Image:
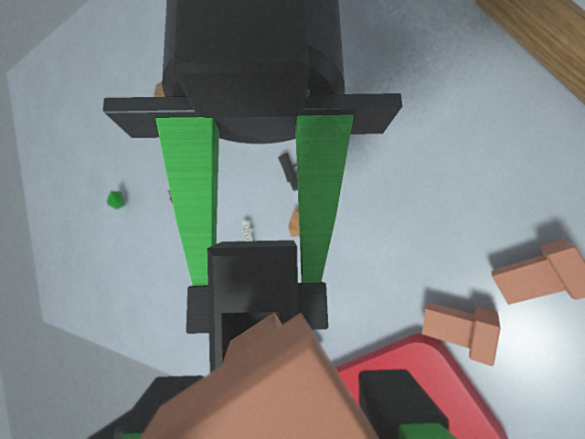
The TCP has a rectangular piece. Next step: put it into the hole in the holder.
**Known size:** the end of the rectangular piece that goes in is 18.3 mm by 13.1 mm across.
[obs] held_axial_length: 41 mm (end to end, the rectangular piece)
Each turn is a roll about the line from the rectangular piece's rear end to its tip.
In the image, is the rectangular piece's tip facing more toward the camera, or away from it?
away

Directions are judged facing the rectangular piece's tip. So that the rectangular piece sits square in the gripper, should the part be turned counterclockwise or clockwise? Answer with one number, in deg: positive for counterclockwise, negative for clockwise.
+31

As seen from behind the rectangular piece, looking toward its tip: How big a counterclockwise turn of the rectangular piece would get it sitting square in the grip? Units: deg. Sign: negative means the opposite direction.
-31

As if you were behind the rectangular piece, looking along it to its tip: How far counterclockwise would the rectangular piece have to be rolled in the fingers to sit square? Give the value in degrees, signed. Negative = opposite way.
-31

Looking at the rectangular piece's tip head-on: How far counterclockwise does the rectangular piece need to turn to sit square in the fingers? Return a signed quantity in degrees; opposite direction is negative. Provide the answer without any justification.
+31
